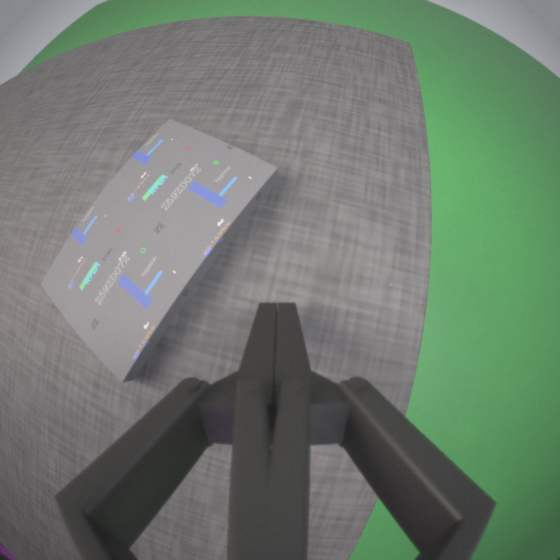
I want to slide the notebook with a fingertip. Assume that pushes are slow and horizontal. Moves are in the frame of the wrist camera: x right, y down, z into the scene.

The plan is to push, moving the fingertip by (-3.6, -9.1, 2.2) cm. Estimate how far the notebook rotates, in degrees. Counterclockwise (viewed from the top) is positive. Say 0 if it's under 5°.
29
